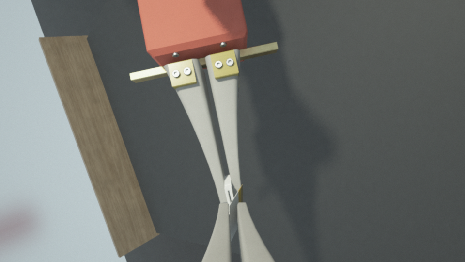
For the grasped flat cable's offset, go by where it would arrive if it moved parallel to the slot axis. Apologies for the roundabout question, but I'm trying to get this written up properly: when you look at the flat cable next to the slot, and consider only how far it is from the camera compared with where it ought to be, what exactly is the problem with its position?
It's too close to the camera

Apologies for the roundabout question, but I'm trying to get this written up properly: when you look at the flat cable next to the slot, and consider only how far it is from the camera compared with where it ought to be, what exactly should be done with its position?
Move it farther from the camera

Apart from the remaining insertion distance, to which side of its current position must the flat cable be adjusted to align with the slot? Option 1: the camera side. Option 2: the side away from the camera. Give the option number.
2

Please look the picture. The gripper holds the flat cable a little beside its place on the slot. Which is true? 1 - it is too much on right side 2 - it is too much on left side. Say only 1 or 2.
1

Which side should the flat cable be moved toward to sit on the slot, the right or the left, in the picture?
left

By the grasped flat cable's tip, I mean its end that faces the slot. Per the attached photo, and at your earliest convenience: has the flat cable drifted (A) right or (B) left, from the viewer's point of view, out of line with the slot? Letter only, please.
A

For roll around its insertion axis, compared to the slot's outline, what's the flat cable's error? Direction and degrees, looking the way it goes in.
Clockwise 10.9°

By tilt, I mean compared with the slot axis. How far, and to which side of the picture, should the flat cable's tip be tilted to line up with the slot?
19.9° to the left

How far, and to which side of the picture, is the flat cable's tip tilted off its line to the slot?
19.9° to the right
